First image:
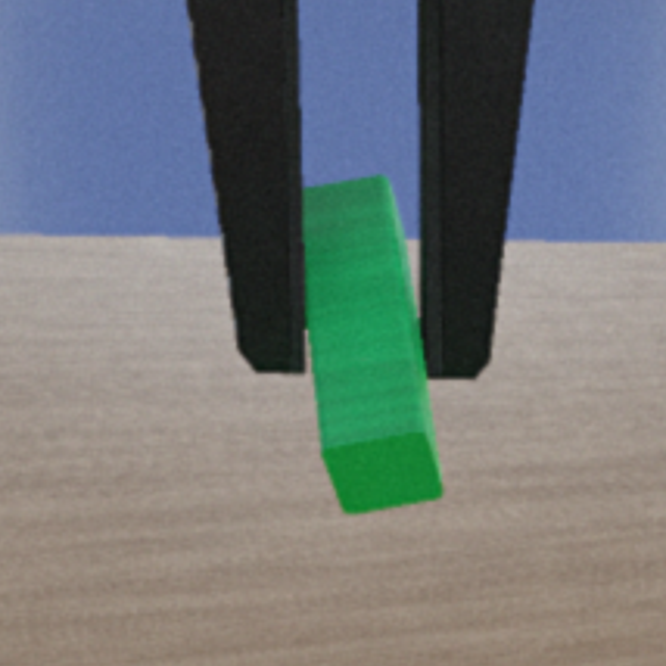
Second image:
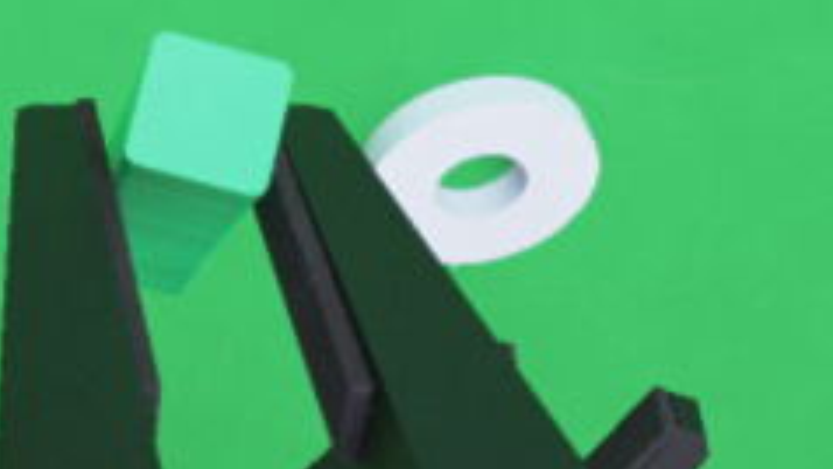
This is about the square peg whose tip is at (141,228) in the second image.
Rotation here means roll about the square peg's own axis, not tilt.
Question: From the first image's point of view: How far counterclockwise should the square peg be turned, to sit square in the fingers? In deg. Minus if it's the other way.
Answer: -16
